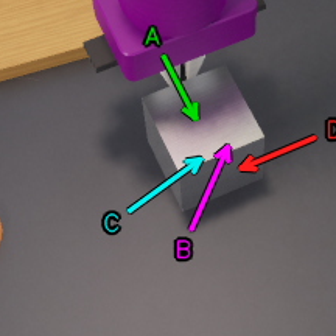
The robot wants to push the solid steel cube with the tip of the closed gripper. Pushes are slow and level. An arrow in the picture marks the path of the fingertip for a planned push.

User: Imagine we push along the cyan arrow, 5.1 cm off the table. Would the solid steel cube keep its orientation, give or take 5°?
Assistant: No.
